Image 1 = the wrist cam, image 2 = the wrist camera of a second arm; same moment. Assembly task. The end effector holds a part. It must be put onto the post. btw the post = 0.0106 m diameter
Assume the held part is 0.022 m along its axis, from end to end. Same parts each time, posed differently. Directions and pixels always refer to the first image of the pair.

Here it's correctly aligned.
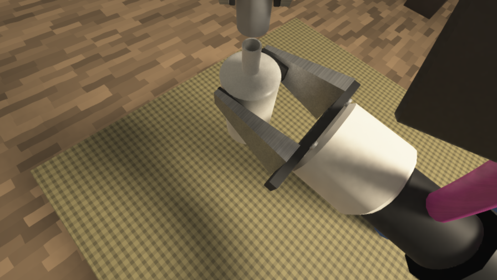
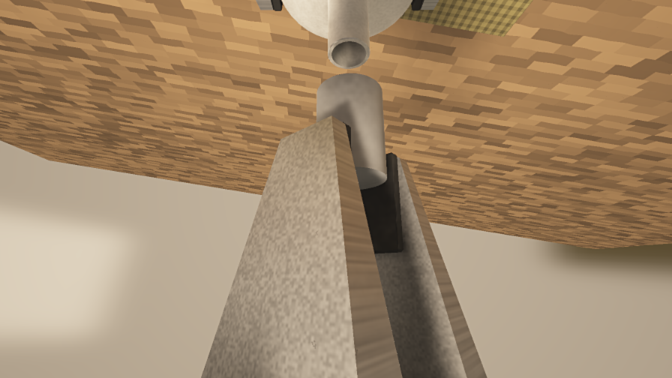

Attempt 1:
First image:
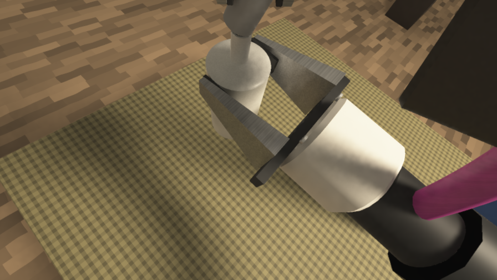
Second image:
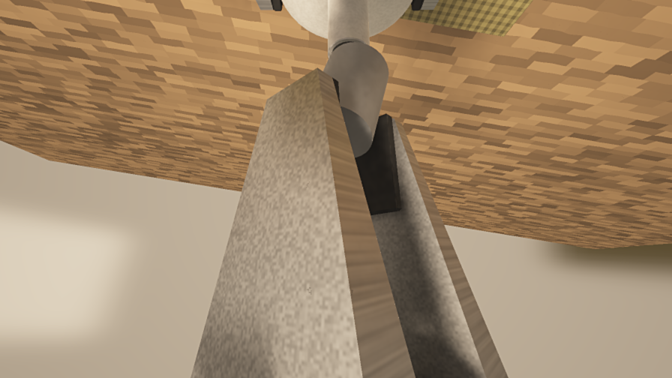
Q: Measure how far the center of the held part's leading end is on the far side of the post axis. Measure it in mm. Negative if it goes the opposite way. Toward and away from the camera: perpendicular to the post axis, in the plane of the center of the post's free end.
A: -1.2
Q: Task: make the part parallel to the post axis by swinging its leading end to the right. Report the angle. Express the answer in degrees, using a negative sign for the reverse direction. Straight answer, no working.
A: 21
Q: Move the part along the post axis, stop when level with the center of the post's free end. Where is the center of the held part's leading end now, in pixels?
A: [237, 31]
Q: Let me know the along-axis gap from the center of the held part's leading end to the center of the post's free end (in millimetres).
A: 4.6 mm

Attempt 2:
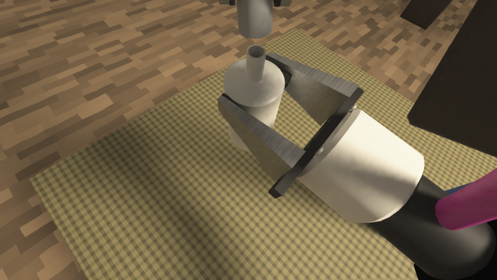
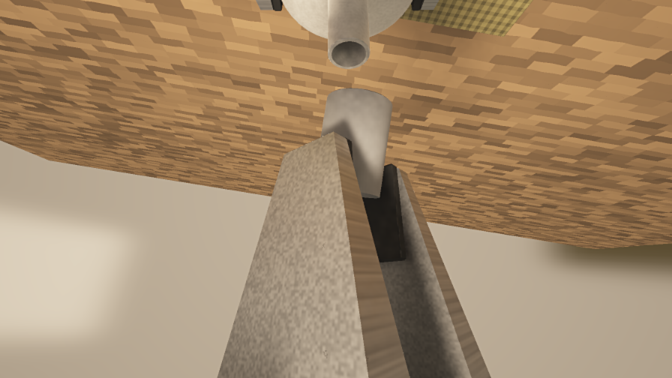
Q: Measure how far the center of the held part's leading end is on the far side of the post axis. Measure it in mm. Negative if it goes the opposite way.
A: -2.0
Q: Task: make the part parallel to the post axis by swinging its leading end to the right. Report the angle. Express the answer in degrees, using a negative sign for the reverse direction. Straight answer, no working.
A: -4
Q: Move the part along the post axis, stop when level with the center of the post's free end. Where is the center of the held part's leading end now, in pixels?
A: [253, 54]
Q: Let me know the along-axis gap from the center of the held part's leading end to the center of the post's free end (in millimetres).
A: 13.8 mm

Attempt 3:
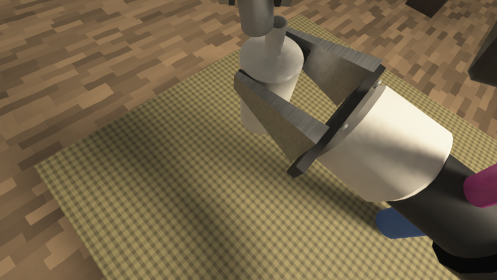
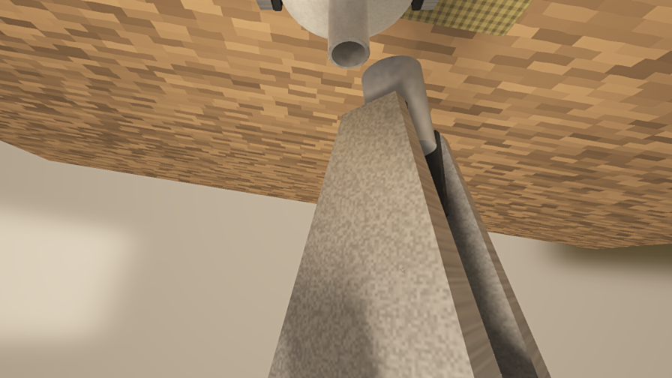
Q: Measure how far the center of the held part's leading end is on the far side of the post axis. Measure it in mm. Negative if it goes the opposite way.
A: -6.9
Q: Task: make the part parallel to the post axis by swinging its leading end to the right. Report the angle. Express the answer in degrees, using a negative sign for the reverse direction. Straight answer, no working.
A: -7
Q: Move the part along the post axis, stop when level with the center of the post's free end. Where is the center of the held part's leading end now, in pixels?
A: [256, 30]
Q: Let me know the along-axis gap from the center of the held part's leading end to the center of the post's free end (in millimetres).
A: 2.7 mm

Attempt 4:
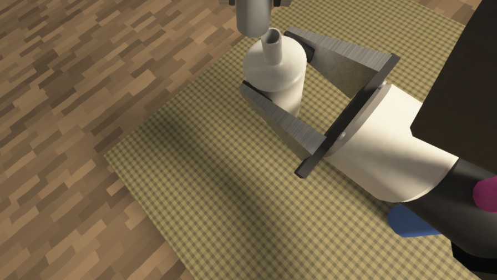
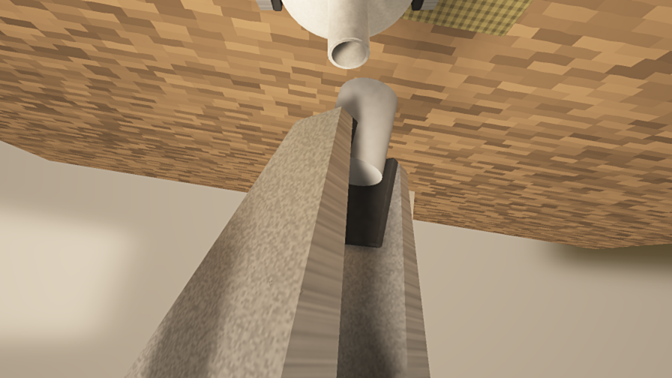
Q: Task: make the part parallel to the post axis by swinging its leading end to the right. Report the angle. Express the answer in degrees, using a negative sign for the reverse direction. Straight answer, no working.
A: 13
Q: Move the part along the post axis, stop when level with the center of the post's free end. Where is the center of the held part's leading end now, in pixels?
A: [255, 38]
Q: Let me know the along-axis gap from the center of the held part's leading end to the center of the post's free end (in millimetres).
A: 8.5 mm

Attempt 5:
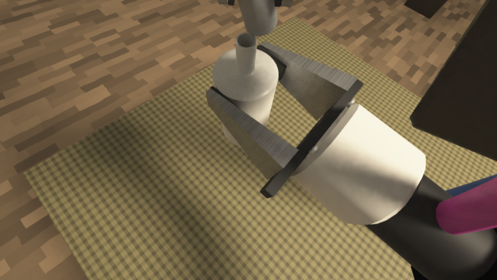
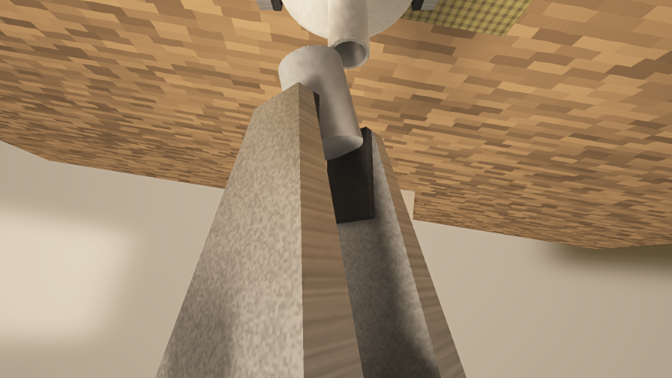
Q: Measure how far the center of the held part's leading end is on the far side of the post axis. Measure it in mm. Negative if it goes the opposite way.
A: 6.8
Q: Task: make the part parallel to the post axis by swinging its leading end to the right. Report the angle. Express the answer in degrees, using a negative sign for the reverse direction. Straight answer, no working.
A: -13
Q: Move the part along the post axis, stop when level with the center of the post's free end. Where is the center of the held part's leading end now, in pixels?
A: [260, 31]
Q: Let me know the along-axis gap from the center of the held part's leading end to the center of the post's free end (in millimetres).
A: 4.4 mm
